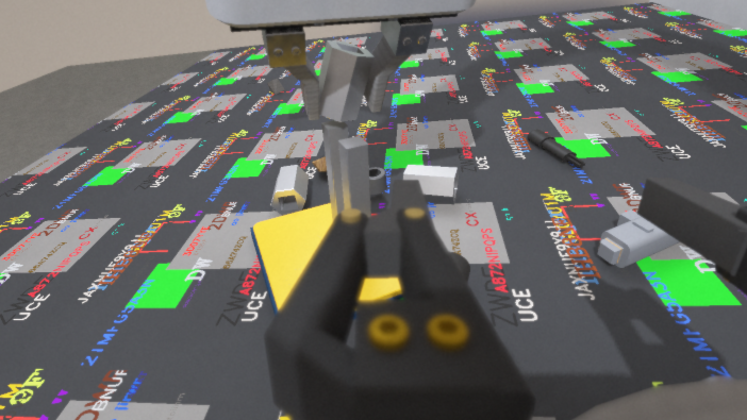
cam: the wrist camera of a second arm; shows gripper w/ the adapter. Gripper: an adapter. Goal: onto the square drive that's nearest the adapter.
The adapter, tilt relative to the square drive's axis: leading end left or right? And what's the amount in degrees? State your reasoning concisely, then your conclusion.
Leading end at [334, 112]
30 mm back along its center line: [347, 62]
If it were straight, that would be at [329, 60]
The difference has a component of 17.0 px right
At about 1.81 px/mm, that's 17.0 / 1.81 = 9.4 mm
Its rear end leans asin(9.4 / 30) = 18° that way, so its leading end points left
Final answer: Left, 18 deg

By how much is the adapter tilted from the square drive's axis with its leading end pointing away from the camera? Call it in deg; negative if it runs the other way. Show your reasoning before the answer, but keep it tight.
If it were straight, the adapter would be seen about 71° from end-on
It's seen about 70° from end-on
Its rear end leans 71 - 70 = 1° towards the camera, so its leading end points away from the camera
Final answer: 1

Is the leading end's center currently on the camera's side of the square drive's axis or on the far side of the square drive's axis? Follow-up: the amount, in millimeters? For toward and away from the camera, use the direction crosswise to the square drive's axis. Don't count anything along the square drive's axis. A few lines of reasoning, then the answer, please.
Leading end at [334, 112], square drive at [334, 124]
Gap along the axis ≈ 6.5 mm
Pushed straight on, it lands at [335, 122]
Its miss has a component of 1.4 px away from the camera
Scale that way ≈ 0.61 px/mm
Offset = 1.4 / 0.61 = 2.3 mm
Final answer: Far side, 2.3 mm

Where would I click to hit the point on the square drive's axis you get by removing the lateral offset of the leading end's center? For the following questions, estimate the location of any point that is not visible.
[333, 113]
